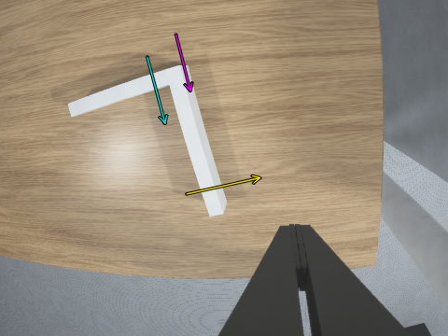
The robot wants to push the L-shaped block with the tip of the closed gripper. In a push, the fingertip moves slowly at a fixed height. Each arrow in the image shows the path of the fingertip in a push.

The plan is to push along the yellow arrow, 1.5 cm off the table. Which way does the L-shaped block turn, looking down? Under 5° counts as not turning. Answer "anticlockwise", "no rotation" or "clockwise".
anticlockwise
